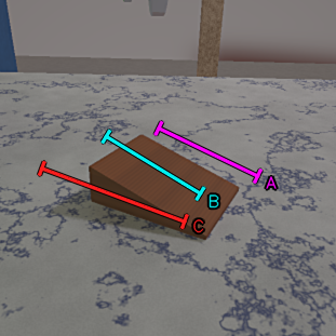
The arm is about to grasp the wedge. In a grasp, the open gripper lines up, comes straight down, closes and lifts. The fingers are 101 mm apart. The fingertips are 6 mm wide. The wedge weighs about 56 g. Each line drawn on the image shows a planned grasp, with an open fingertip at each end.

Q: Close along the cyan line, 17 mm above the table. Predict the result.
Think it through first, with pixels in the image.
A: Open fingertips: [106, 136] and [200, 193]
Way in: clear.
The fingers overlap it by 7 mm from their tips.
They meet a corner or a slope.
That's too steep for friction to hold.
Answer: It slips out of the fingers as they lift.
